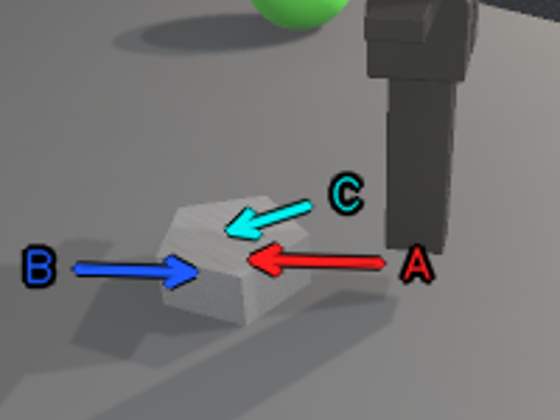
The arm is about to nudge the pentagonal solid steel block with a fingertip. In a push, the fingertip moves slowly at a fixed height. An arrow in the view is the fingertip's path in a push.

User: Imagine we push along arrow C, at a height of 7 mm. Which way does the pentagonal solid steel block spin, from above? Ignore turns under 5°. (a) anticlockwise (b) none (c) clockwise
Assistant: a

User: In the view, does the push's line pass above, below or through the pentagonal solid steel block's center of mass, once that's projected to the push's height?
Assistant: Above it

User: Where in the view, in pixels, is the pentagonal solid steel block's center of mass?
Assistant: [232, 256]
